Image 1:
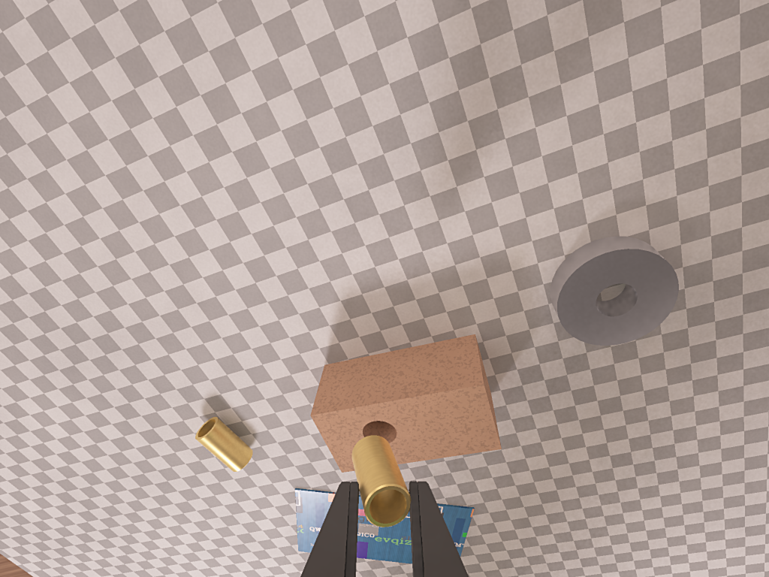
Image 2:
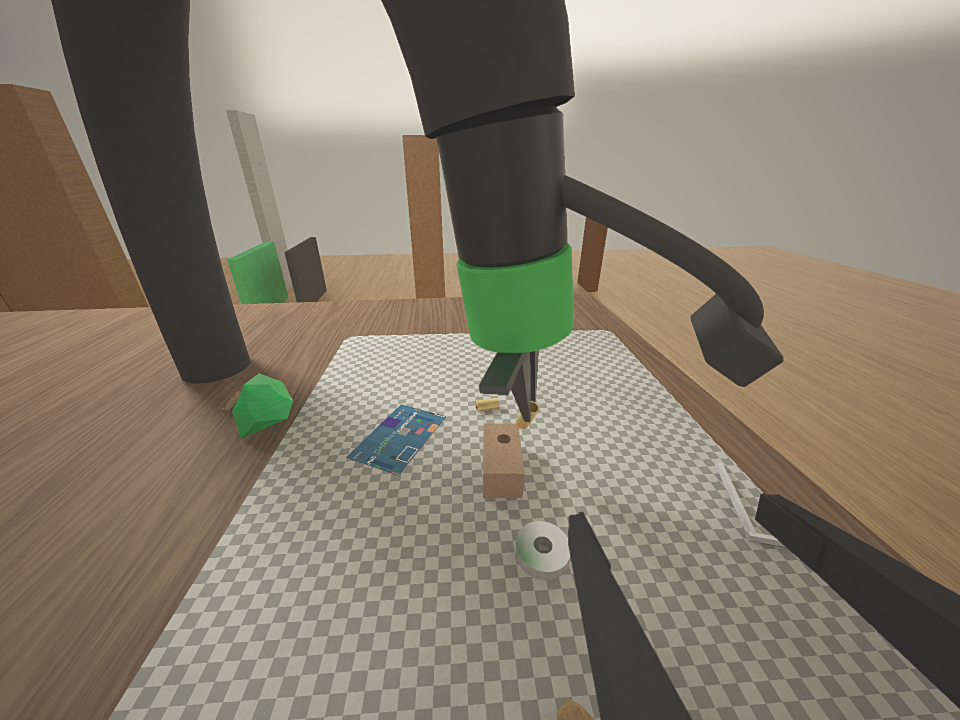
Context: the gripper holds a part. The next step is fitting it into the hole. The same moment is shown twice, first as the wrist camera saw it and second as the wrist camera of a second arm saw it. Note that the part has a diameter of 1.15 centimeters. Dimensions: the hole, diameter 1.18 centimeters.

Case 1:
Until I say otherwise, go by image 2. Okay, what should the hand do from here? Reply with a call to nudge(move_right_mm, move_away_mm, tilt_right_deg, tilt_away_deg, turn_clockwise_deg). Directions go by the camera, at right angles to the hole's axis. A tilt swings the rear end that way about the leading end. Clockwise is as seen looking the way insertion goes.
nudge(-14.1, 2.3, -16, 20, 0)
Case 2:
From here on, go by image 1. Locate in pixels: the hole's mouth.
(379, 432)
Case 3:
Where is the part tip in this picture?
(371, 453)
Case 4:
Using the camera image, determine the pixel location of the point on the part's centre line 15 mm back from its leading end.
(381, 485)
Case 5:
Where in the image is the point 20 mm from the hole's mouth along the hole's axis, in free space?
(374, 485)
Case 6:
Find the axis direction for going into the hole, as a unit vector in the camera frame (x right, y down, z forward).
[0.07, -0.52, 0.85]
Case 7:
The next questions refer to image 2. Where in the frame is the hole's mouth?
(504, 438)
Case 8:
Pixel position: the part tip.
(522, 422)
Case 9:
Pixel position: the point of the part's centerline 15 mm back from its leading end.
(528, 412)
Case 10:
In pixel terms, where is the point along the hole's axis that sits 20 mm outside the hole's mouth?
(504, 419)
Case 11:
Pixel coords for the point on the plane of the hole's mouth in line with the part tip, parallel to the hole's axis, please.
(521, 442)
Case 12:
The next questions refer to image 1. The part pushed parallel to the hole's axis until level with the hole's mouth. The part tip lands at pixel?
(377, 402)
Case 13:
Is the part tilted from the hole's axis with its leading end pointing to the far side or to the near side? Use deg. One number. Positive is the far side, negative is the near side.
22
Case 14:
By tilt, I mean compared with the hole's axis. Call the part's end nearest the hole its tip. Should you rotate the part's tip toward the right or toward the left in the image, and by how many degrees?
Toward the right, 13°
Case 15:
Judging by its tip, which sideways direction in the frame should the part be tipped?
Right
